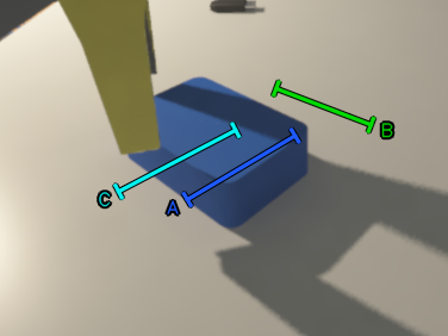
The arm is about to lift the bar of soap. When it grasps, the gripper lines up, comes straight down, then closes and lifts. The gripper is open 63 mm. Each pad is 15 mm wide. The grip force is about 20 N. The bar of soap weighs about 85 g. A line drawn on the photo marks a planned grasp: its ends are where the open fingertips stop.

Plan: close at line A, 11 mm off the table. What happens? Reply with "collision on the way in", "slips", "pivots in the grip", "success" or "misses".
success
